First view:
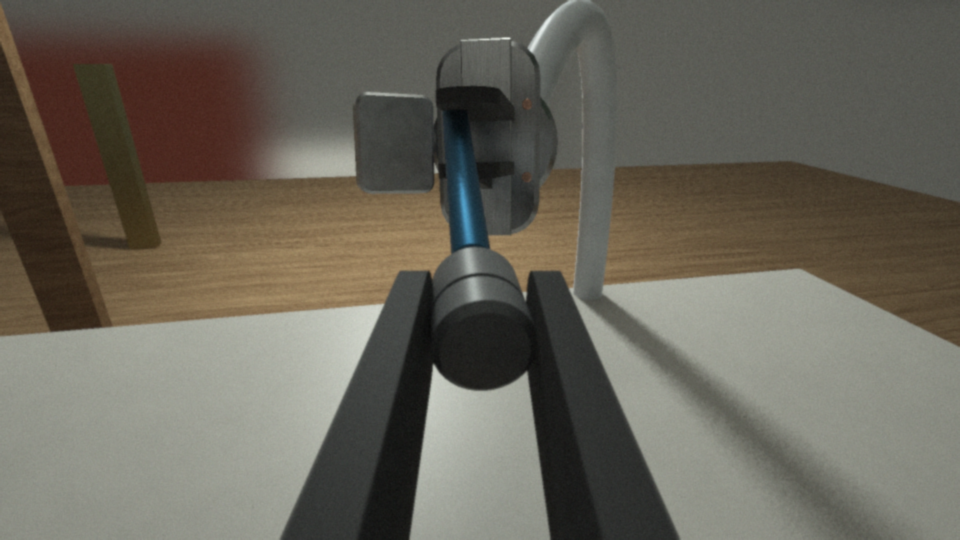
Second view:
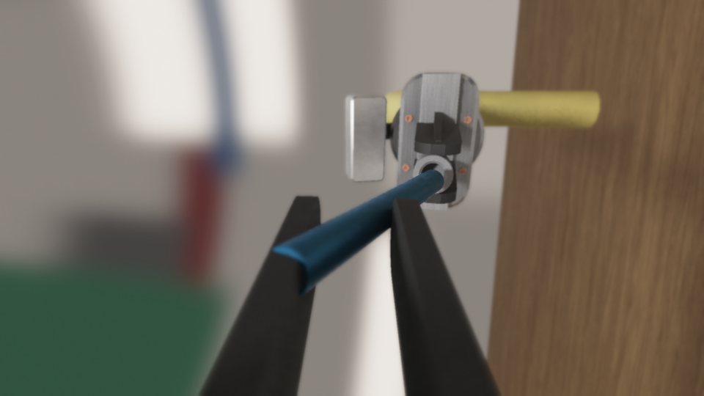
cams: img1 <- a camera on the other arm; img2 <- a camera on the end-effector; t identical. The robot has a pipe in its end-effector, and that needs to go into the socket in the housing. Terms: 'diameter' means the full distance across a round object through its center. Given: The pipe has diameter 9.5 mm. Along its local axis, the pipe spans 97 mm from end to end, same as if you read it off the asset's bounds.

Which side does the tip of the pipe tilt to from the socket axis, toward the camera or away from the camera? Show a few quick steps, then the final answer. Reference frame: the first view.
Tip at [471, 259]
50 mm back along its center line: [460, 162]
If it were straight, that would be at [461, 199]
The difference has a component of 37.8 px toward the camera
At about 3.08 px/mm, that's 37.8 / 3.08 = 12.3 mm
Its tail end leans asin(12.3 / 50) = 14° that way, so its tip points away from the camera
=> away
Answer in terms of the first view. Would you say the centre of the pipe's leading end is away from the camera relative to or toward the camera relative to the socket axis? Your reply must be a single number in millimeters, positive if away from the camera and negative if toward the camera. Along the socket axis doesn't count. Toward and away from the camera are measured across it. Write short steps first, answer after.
Tip at [471, 259], socket at [474, 286]
Gap along the axis ≈ 13.4 mm
Pushed straight in, it lands at [476, 285]
Its miss has a component of 0.6 px toward the camera
Scale that way ≈ 4.32 px/mm
Offset = 0.6 / 4.32 = 0.1 mm
=> -0.1
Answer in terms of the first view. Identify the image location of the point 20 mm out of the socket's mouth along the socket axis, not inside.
[468, 249]
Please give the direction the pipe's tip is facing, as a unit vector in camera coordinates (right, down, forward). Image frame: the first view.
[0.08, 0.63, -0.77]
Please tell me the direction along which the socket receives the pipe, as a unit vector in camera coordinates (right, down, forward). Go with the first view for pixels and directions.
[0.08, 0.41, -0.91]
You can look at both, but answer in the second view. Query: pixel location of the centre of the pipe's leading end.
[432, 181]
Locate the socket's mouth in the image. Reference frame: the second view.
[432, 174]
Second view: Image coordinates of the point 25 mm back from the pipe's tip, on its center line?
[414, 192]
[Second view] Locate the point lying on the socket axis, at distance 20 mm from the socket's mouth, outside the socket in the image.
[432, 183]
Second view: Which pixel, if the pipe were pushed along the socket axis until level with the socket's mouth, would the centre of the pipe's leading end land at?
[432, 175]
